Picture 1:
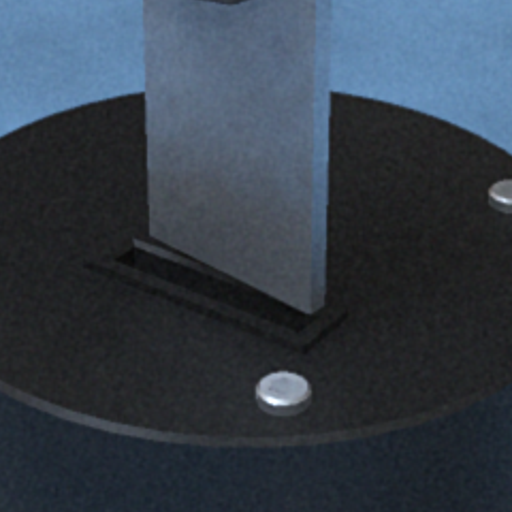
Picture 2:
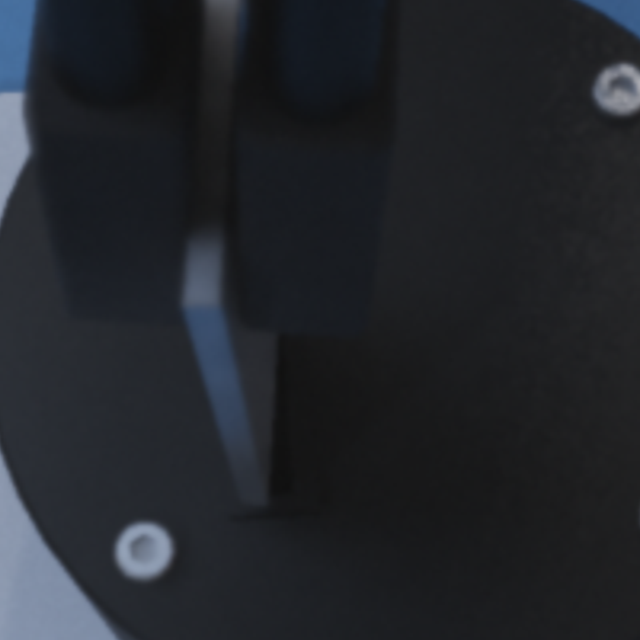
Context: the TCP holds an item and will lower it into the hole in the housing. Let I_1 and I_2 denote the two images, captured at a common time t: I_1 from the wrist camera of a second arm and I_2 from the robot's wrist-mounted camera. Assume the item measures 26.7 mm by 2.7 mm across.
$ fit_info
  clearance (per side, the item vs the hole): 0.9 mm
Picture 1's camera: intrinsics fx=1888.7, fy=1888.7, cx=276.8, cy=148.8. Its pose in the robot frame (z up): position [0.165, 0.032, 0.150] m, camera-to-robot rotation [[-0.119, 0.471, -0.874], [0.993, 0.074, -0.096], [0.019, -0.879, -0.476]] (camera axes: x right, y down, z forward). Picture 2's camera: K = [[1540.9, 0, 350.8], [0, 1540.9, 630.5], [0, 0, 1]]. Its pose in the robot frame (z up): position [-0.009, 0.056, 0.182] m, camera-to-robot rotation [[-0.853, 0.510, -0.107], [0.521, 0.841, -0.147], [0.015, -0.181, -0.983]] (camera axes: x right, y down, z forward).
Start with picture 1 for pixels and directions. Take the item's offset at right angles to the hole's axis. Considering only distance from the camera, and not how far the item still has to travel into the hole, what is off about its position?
It is too close to the camera

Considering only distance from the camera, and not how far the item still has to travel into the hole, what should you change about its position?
Move it farther from the camera

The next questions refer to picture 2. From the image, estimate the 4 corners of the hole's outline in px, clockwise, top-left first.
[234, 242], [275, 239], [293, 488], [251, 491]

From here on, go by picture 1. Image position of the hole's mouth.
[213, 283]

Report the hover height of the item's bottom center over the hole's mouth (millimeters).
3.3 mm

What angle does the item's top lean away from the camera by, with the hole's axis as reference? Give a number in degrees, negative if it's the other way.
-1

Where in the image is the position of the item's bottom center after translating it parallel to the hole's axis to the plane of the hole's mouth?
[234, 293]

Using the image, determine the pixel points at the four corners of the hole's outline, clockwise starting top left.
[112, 256], [134, 241], [318, 312], [297, 329]

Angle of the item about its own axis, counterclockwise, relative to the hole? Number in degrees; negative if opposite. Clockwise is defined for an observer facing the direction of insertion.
-7

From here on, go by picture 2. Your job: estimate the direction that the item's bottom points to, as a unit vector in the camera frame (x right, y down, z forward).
[0.01, 0.18, 0.98]

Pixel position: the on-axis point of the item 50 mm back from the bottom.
[219, 156]

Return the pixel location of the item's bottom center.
[262, 383]

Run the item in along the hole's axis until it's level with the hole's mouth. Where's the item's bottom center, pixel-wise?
[263, 394]

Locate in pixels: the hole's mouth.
[263, 363]

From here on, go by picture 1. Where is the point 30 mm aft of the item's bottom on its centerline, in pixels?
[233, 54]

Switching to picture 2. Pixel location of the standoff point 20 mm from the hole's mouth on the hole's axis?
[255, 290]

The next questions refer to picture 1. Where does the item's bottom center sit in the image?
[234, 270]

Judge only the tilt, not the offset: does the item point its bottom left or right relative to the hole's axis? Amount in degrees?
Right, 1°
